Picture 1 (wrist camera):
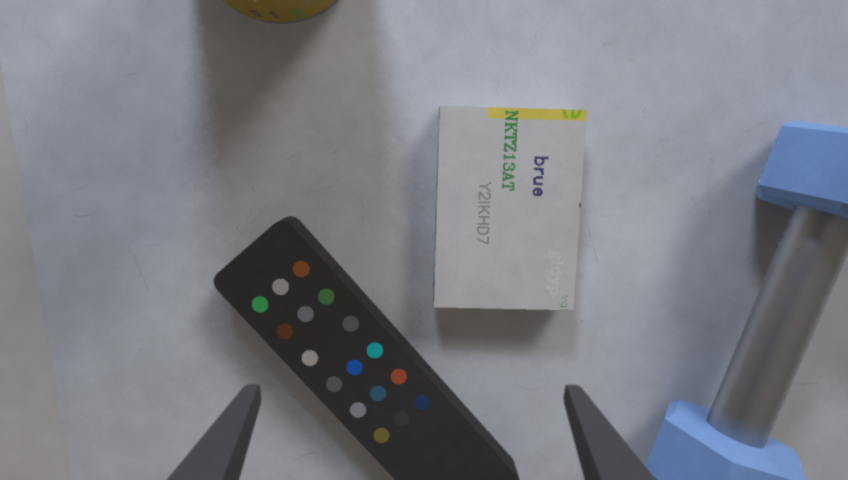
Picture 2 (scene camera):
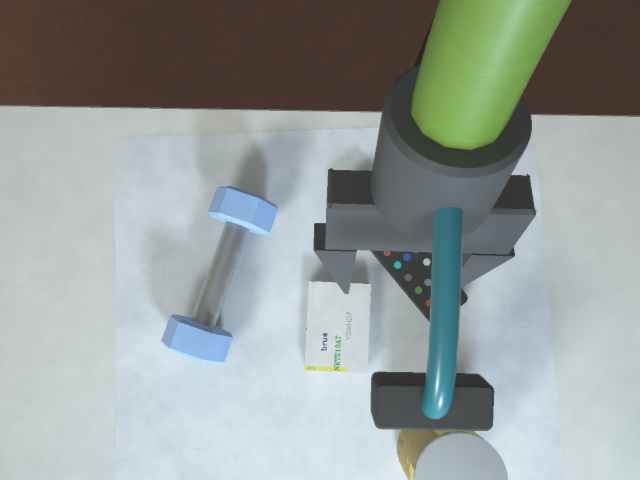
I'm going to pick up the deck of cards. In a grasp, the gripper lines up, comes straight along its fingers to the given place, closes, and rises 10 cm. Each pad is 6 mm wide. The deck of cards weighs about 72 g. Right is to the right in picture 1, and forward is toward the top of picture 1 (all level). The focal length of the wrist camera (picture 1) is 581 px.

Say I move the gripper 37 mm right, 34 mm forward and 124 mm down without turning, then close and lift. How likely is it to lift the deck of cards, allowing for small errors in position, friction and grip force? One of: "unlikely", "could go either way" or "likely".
likely

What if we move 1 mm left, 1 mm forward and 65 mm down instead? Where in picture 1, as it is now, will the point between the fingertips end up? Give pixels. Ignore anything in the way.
(410, 313)

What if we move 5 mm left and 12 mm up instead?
(388, 413)

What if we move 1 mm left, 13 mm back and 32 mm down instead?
(411, 389)

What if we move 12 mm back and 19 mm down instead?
(413, 403)

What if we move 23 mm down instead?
(413, 357)

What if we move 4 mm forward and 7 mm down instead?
(413, 364)
